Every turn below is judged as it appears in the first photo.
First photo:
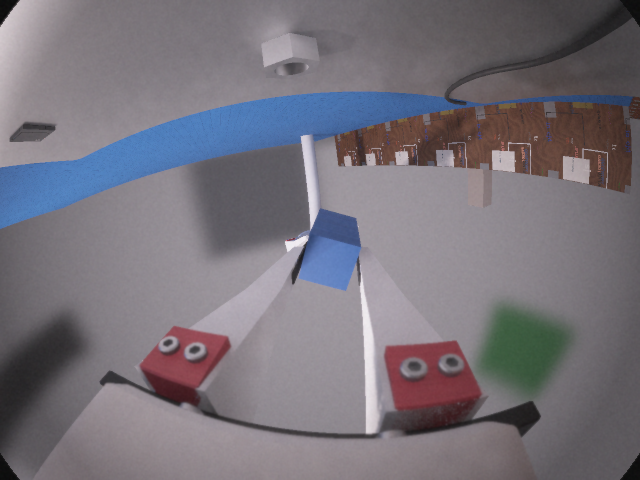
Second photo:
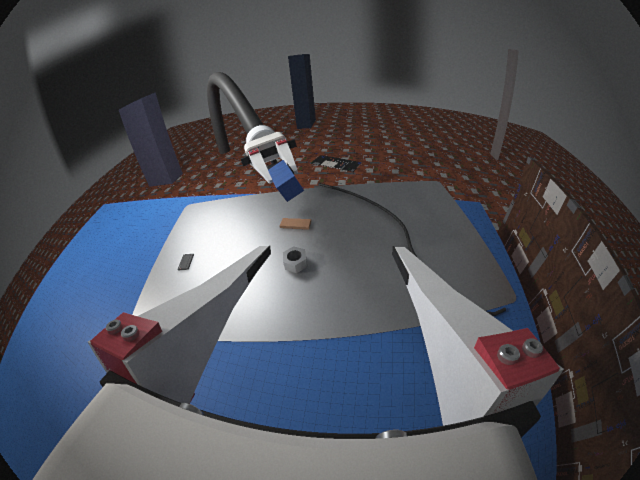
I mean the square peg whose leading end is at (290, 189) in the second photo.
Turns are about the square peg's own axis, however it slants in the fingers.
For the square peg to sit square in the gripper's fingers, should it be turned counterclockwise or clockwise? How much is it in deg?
16° counterclockwise

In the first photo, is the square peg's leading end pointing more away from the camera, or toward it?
away
